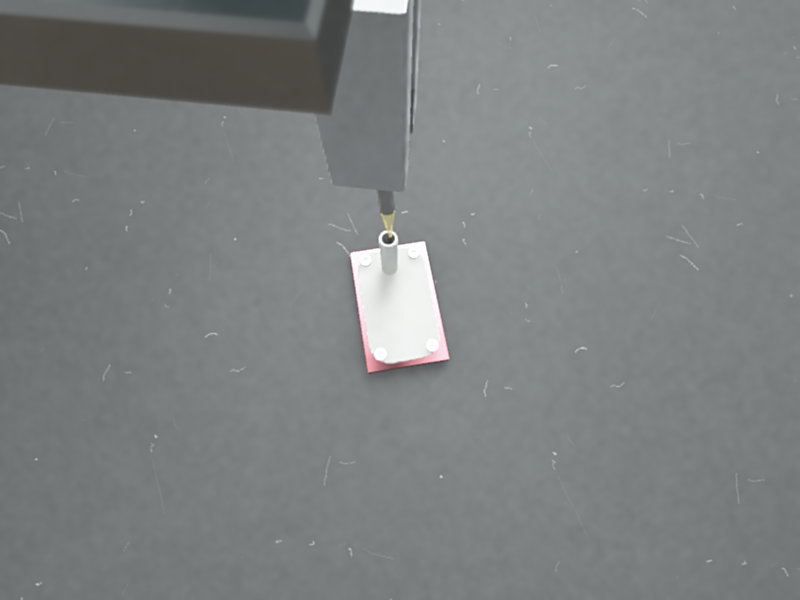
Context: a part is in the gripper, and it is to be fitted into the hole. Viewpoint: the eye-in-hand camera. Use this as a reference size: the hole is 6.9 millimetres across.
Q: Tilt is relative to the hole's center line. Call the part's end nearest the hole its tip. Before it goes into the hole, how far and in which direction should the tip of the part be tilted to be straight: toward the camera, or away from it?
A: 8° toward the camera

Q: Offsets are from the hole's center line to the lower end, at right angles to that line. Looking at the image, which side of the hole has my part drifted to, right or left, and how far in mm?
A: Right, 1 mm

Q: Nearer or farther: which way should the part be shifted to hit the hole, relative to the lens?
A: Farther

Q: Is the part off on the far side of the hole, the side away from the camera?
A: No

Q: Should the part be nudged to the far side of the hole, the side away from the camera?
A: Yes
